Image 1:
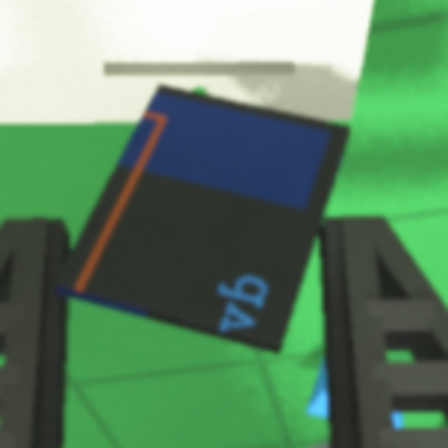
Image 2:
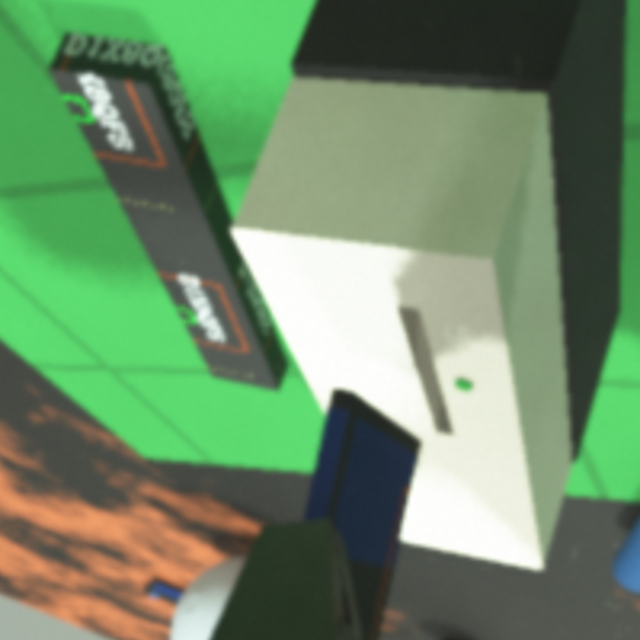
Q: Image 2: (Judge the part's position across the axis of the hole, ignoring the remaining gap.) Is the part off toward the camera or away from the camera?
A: toward the camera
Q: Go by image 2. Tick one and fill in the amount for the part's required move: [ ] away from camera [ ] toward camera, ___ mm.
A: Away from camera, 5.7 mm
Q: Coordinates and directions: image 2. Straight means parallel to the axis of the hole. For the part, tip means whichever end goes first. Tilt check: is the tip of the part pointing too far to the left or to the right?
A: left
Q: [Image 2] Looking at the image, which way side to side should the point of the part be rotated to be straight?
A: Right
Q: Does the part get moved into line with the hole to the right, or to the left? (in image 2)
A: right
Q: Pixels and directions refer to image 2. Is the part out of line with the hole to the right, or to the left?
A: left
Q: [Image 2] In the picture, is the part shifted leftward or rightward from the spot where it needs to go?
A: It's shifted leftward.
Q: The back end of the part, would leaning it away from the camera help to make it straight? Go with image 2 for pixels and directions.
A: No
